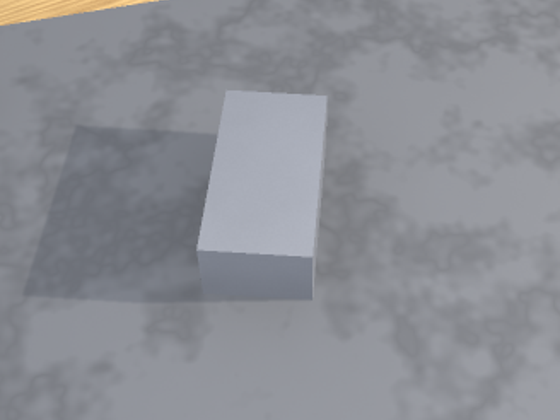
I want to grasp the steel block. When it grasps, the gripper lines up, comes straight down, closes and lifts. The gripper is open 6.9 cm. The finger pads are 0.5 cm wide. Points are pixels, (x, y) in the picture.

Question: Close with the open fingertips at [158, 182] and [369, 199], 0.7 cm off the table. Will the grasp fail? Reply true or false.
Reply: false
